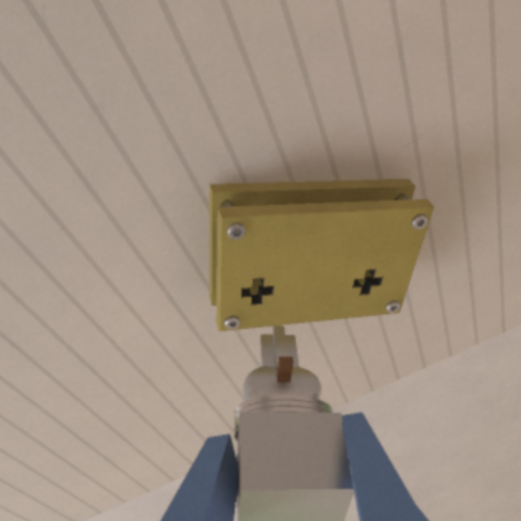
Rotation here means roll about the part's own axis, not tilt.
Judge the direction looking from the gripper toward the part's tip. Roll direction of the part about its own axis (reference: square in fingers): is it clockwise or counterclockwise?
Clockwise
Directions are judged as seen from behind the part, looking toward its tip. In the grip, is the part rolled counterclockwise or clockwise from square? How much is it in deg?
15° clockwise
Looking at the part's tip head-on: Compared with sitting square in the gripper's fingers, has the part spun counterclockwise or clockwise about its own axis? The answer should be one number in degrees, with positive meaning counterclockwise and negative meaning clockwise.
+15
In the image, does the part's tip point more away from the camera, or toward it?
Away
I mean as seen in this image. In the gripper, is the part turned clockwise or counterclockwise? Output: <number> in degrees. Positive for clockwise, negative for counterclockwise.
+15
